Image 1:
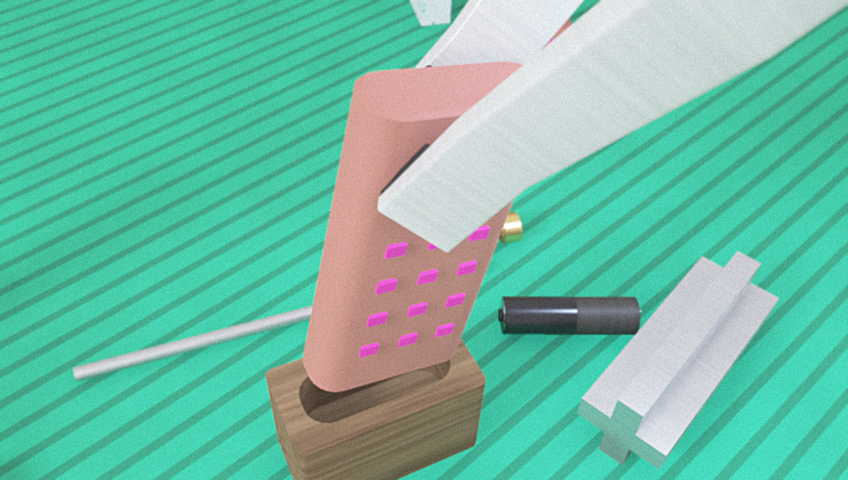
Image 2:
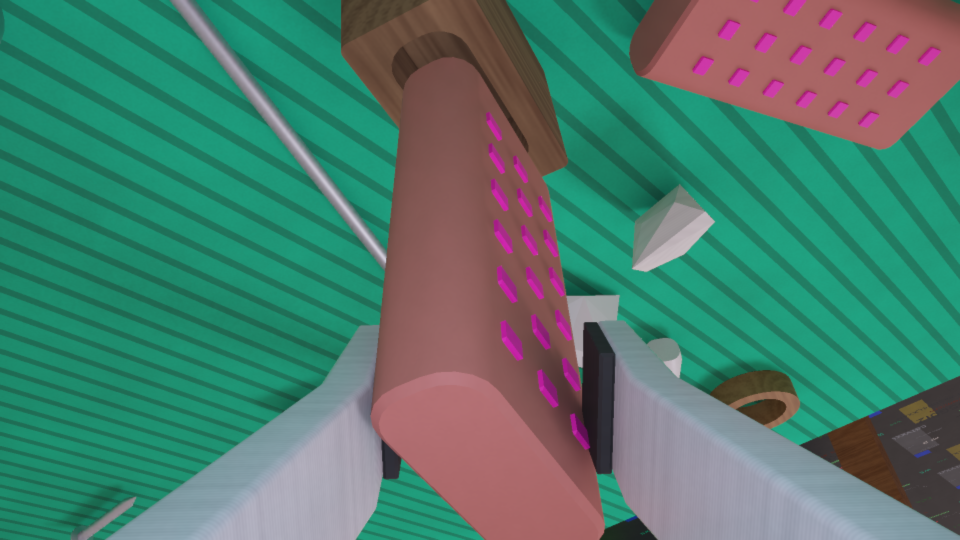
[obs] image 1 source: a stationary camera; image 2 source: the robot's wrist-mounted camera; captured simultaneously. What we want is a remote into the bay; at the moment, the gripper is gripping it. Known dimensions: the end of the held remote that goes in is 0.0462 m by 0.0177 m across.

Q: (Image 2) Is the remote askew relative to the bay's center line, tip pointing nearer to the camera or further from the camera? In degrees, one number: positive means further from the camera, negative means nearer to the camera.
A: +11

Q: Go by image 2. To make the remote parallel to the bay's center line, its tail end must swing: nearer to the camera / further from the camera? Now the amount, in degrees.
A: Further, 11 degrees

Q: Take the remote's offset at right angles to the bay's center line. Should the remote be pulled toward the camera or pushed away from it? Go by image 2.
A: pushed

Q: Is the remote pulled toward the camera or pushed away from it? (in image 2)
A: pulled

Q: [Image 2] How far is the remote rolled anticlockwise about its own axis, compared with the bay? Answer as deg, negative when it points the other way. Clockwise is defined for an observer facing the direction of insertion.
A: +2

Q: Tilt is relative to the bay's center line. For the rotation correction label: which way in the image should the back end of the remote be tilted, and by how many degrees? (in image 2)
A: Right, 3°

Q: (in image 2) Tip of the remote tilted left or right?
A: Right

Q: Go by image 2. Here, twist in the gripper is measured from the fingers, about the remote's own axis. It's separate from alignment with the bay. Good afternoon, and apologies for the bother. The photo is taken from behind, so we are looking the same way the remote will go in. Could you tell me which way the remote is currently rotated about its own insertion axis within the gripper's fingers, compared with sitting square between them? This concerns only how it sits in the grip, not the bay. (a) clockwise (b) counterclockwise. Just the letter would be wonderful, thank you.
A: b

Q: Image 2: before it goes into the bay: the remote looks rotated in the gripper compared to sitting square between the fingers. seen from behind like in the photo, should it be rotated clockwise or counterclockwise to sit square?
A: clockwise
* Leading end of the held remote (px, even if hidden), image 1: [381, 354]
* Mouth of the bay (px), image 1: [376, 377]
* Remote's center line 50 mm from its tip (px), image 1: [418, 226]
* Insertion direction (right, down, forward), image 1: [-0.03, 0.69, 0.73]
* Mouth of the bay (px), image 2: [464, 111]
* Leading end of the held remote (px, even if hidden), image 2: [479, 145]
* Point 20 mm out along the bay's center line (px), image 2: [473, 169]
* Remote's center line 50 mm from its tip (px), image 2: [487, 291]
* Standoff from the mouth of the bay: 15 mm
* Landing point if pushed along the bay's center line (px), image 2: [472, 105]
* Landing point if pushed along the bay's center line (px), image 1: [381, 382]
